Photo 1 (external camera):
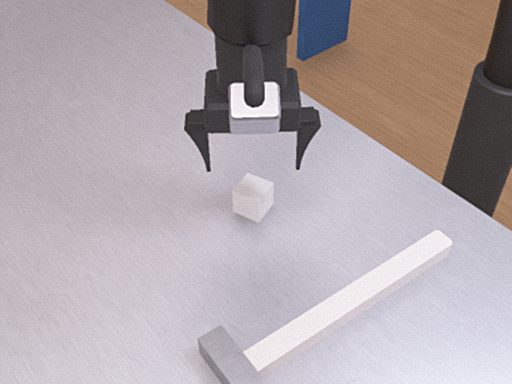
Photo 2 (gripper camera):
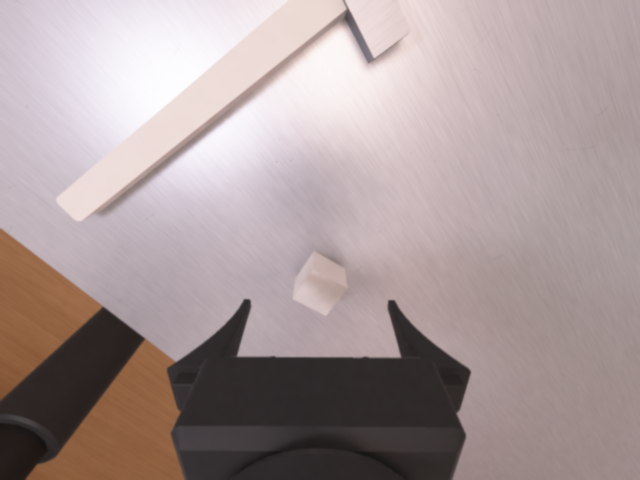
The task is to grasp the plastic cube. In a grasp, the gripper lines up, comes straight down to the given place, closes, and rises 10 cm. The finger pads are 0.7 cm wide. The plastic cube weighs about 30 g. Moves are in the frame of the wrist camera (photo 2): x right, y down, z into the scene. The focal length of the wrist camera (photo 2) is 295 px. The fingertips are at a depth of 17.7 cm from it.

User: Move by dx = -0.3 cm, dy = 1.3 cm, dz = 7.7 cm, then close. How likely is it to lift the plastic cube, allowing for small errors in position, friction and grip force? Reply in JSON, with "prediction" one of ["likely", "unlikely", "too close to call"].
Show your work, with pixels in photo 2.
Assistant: Open fingertips: (268, 299) and (364, 299)
Their height above the table: 2.1 cm
Way in: clear.
The fingers overlap it by 1.2 cm from their tips.
They meet a corner or a slope.
That's too steep for friction to hold.
Answer: {"prediction": "unlikely"}

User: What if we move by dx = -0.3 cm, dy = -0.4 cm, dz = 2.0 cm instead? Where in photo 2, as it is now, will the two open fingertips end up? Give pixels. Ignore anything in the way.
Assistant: (252, 290) and (375, 291)

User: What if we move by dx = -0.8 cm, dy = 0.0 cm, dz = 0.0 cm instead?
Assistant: (238, 303) and (374, 304)

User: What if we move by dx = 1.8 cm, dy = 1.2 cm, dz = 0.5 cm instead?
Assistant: (281, 320) and (414, 320)

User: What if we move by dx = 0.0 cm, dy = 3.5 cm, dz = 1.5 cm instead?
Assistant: (256, 351) and (382, 352)

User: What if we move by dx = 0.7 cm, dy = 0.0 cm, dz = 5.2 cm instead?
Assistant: (275, 288) and (380, 289)

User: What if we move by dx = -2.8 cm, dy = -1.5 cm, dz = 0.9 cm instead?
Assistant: (209, 275) and (339, 276)

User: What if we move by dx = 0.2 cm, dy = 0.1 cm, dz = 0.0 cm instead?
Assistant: (254, 304) and (391, 305)
